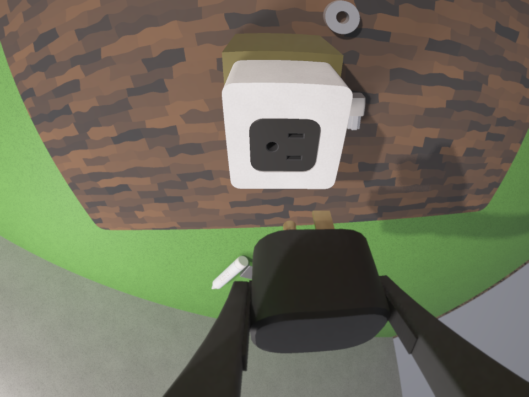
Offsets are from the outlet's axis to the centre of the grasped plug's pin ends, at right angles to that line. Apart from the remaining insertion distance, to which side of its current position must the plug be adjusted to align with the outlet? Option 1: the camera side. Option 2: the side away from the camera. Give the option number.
1
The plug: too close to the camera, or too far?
Too far
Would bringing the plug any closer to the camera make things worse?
No
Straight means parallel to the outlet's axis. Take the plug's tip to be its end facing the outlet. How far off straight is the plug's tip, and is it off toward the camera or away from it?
6°, away from the camera
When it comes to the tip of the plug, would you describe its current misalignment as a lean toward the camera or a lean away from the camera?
Away
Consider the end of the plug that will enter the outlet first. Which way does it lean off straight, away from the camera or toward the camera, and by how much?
Away from the camera, 6°
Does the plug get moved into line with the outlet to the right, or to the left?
left
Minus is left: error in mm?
5 mm
